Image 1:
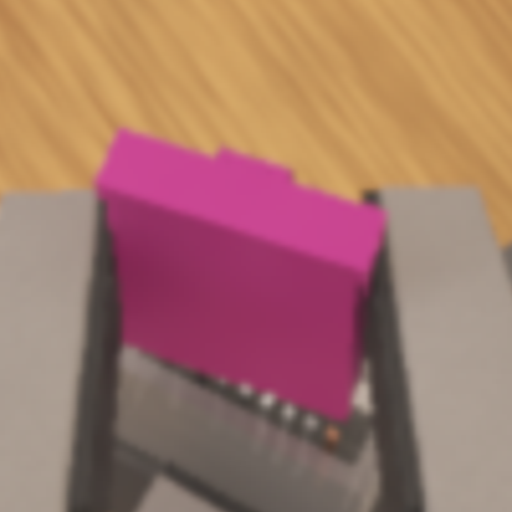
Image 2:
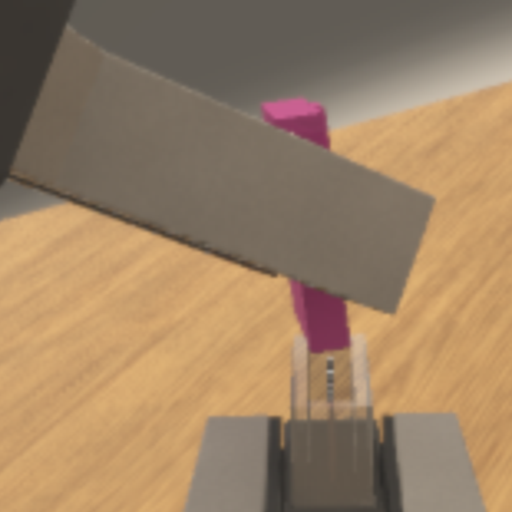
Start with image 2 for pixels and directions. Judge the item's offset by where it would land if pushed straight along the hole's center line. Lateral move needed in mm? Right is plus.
0.9 mm
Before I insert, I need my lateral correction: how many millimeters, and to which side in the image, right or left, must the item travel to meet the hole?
0.9 mm, right
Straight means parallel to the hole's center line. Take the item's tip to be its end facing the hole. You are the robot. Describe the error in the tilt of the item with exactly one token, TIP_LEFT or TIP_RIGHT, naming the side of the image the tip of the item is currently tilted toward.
TIP_RIGHT
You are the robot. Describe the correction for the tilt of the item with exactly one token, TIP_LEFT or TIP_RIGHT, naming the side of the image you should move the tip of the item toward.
TIP_LEFT
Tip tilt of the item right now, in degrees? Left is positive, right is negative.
-6.5°
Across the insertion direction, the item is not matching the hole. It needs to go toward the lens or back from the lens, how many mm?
Toward the lens, 1.5 mm.
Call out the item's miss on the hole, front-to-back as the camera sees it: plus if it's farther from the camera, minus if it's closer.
+1.5 mm
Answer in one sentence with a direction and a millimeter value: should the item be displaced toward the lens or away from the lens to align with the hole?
It should be displaced 1.5 mm toward the lens.
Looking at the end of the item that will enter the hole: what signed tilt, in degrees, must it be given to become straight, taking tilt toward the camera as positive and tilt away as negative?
-3.8°
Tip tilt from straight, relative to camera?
3.8° toward the camera.
